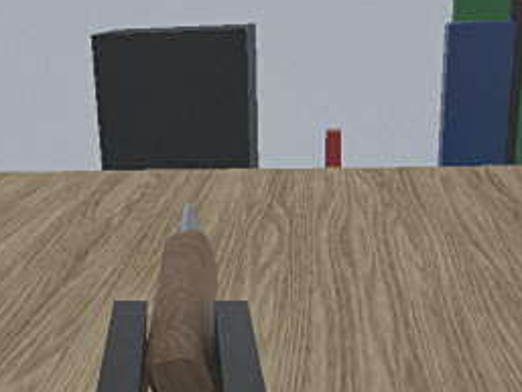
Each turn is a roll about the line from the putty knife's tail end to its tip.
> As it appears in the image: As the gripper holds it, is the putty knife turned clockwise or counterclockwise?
counterclockwise
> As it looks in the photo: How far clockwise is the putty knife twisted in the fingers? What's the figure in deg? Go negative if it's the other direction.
-19
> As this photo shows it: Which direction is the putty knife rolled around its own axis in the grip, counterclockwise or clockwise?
counterclockwise
